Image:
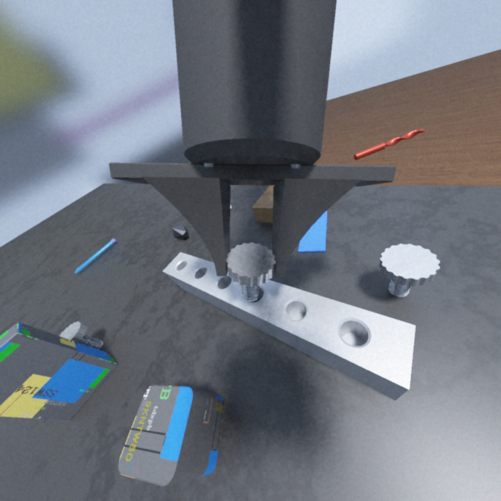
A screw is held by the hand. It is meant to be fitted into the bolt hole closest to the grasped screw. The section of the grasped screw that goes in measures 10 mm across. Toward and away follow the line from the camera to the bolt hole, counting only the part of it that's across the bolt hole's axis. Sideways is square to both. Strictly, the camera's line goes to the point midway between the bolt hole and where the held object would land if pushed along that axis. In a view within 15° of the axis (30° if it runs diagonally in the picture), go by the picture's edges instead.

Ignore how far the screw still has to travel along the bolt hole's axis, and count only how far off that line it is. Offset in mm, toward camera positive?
4 mm
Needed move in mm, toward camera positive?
-4 mm
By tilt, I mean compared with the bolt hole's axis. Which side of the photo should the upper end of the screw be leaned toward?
The left.
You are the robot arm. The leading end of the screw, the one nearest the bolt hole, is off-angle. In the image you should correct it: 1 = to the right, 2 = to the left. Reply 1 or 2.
1
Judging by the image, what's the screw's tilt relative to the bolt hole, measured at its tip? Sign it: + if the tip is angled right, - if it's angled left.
-20°
